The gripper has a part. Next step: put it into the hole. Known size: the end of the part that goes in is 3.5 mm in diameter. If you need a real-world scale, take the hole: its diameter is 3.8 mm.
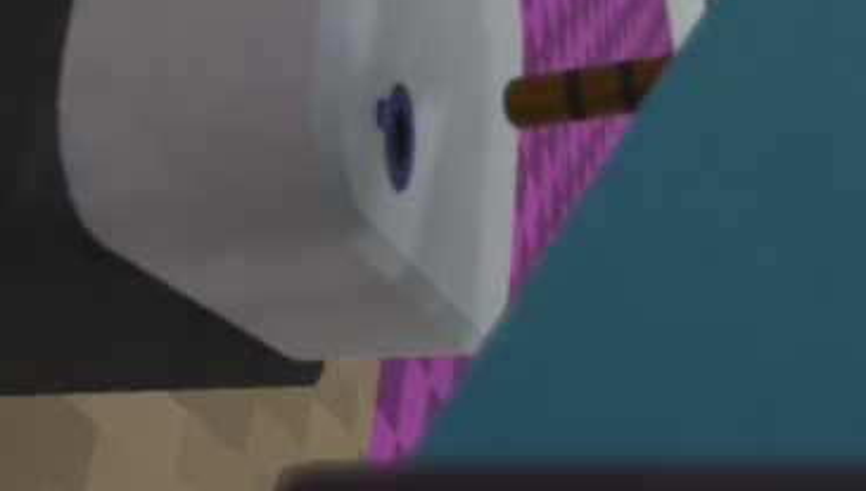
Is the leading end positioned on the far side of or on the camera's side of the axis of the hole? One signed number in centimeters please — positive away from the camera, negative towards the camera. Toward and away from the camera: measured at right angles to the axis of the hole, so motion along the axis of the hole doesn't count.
0.03

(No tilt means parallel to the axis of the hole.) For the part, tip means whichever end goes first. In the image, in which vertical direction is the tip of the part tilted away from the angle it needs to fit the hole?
Down
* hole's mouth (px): [399, 137]
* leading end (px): [508, 105]
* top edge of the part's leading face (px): [505, 87]
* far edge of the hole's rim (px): [407, 137]
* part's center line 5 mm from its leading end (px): [583, 93]
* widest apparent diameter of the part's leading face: 37 px
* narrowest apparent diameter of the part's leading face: 9 px
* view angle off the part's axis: 76.1 deg
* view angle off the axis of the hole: 74.9 deg
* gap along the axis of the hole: 0.70 cm
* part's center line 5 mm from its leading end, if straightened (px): [584, 103]
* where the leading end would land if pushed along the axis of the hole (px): [401, 108]
